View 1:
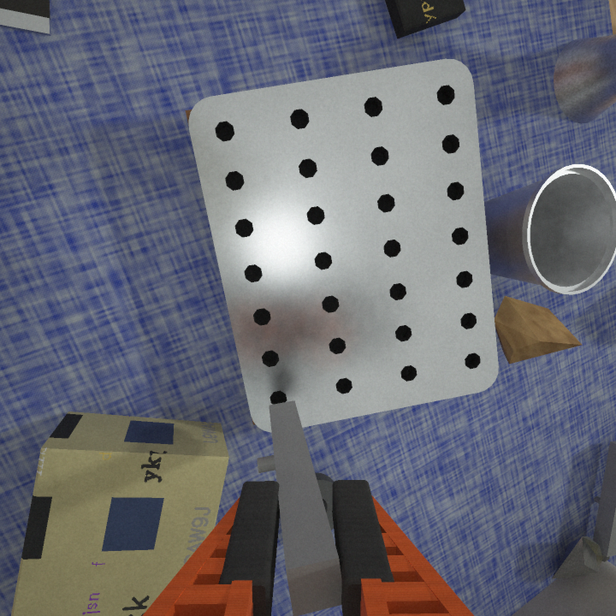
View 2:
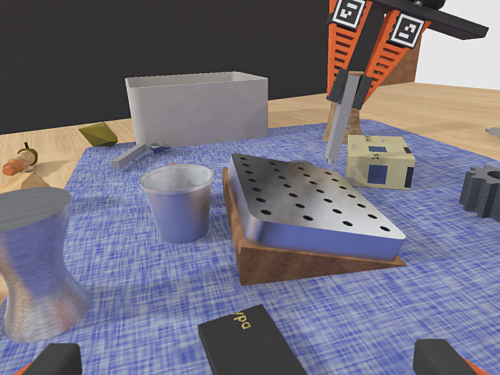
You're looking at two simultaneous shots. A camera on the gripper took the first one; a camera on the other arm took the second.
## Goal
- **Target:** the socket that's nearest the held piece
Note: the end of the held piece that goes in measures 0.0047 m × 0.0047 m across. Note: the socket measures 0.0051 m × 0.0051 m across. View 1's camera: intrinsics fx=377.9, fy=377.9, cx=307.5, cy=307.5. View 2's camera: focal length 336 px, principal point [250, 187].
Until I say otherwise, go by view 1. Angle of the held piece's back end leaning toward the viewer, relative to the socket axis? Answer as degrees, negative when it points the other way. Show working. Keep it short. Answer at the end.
Tip at [282, 408]
50 mm back along its center line: [304, 525]
If it were straight, that would be at [283, 532]
The difference has a component of 5.6 px toward the viewer
At about 5.18 px/mm, that's 5.6 / 5.18 = 1.1 mm
Its back end leans asin(1.1 / 50) = 1° that way, so its tip points away from the viewer
=> 1
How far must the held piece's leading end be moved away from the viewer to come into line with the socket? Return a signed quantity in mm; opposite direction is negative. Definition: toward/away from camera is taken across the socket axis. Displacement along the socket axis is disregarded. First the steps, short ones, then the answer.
View 1: tip at [282, 408], socket at [278, 398]
View 2: tip at [329, 164], socket at [328, 173]
Let g be the gap along the axis, d the offset away from view 1's camera, and s the offset to the right in view 1
s ≈ 1.2 mm
In view 1 it looks 2.8 mm out along the axis: 0.39 g + 0.92 d - 0.01 s = 2.8
In view 2 it looks 6.3 mm out along the axis: 0.97 g + 0.25 d - 0.07 s = 6.3
Solving: g = 6.5 mm, d = 0.3 mm
=> -0.3
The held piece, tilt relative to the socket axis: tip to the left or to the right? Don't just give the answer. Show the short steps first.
Tip at [282, 408]
50 mm back along its center line: [304, 525]
If it were straight, that would be at [283, 532]
The difference has a component of 20.6 px to the right
At about 5.84 px/mm, that's 20.6 / 5.84 = 3.5 mm
Its back end leans asin(3.5 / 50) = 4° that way, so its tip points to the left
=> Left
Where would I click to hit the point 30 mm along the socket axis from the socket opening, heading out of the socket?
[277, 449]
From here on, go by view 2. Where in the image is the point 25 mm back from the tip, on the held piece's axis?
[337, 130]
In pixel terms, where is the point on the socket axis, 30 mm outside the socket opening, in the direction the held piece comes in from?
[341, 133]
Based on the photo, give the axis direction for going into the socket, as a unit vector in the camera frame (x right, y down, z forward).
[-0.22, 0.91, 0.35]
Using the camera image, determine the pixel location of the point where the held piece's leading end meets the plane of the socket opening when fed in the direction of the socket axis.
[326, 172]
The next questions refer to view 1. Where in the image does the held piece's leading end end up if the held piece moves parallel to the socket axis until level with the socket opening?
[282, 399]
